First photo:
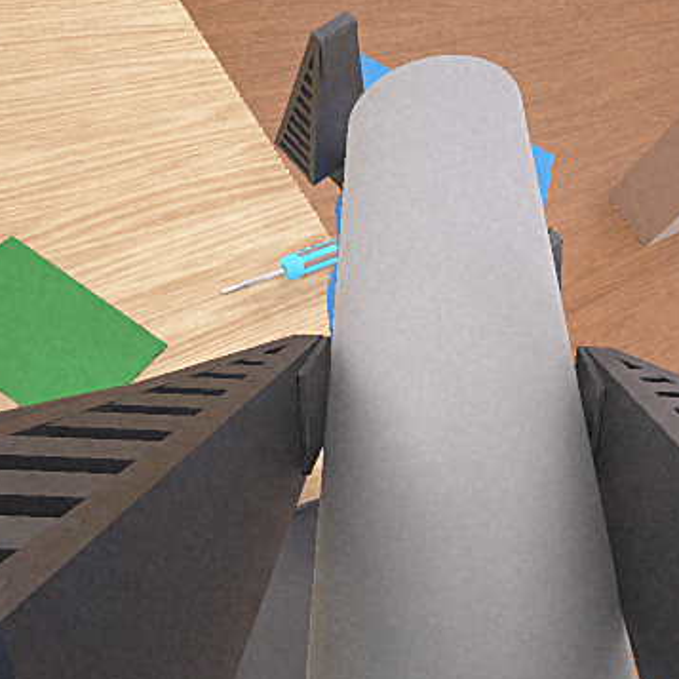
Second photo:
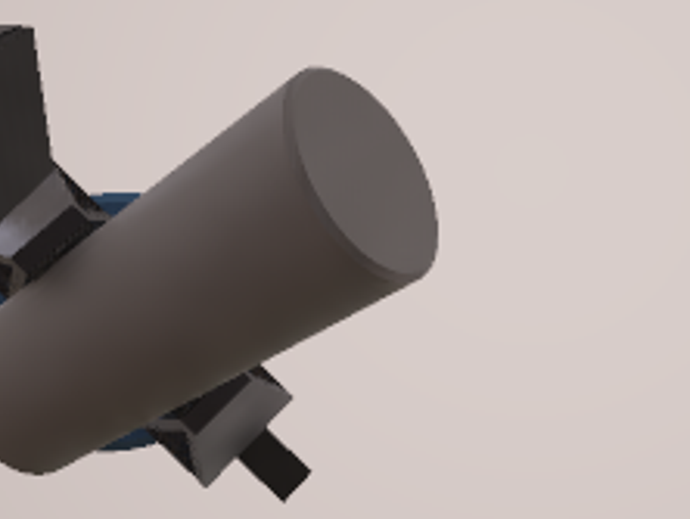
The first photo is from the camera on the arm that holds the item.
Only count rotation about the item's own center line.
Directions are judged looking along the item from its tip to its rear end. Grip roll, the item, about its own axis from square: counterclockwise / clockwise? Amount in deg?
Clockwise, 18°
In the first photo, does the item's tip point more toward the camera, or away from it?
Away
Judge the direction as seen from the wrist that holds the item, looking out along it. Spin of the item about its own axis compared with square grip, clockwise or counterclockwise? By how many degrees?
Counterclockwise, 18°
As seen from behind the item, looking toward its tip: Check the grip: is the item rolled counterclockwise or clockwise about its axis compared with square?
Counterclockwise
